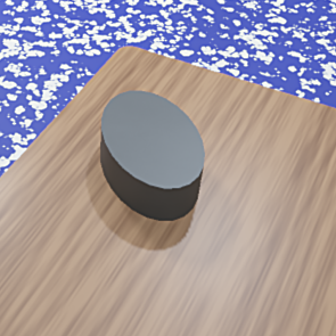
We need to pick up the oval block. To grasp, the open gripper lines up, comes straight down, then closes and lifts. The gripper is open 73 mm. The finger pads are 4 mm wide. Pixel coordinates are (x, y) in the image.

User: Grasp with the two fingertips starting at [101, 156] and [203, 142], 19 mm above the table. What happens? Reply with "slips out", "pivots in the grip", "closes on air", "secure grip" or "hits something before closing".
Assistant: secure grip
